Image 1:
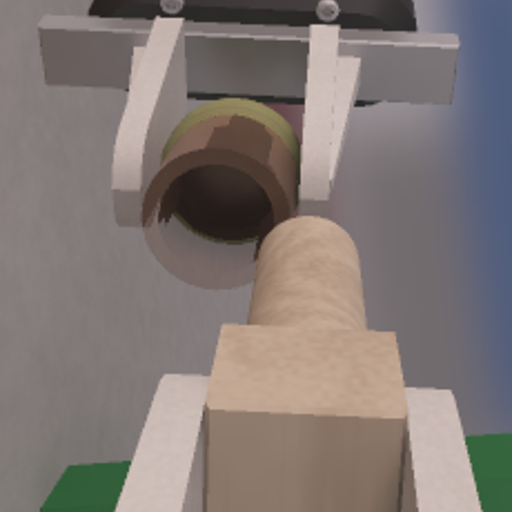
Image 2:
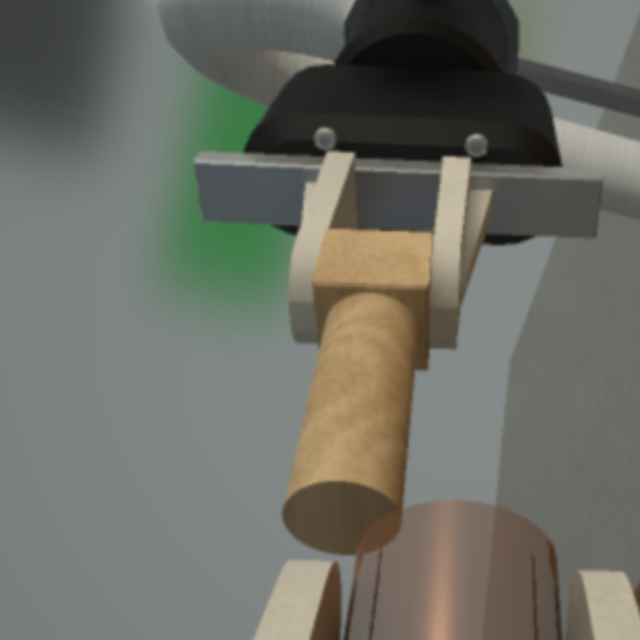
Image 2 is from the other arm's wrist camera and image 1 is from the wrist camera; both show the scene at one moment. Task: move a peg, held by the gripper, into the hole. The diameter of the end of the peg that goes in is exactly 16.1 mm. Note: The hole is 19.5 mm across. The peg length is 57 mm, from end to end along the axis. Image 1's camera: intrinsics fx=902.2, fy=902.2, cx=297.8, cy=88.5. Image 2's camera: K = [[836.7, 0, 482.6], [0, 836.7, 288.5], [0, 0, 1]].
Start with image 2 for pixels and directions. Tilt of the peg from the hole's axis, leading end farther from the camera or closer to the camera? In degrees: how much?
0°

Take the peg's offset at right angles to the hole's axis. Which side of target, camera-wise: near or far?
Far.

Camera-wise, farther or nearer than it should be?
Farther
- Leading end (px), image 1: (308, 264)
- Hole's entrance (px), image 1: (216, 220)
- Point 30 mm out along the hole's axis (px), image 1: (188, 300)
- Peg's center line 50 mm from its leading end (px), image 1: (303, 458)
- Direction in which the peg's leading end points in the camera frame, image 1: [0.02, -0.21, 0.98]
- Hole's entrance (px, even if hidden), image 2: (456, 564)
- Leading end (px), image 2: (342, 519)
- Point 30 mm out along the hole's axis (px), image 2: (463, 395)
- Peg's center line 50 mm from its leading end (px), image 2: (377, 293)
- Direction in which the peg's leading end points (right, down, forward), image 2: [0.00, 0.61, -0.79]
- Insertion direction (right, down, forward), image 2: [-0.01, 0.61, -0.80]
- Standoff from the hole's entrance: 8.6 mm
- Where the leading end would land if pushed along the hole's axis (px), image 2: (332, 575)
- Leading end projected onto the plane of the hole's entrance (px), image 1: (309, 243)

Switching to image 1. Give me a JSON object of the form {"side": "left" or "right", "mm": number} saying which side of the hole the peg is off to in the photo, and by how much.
{"side": "right", "mm": 16.1}

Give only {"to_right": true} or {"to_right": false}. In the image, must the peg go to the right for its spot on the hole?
{"to_right": false}
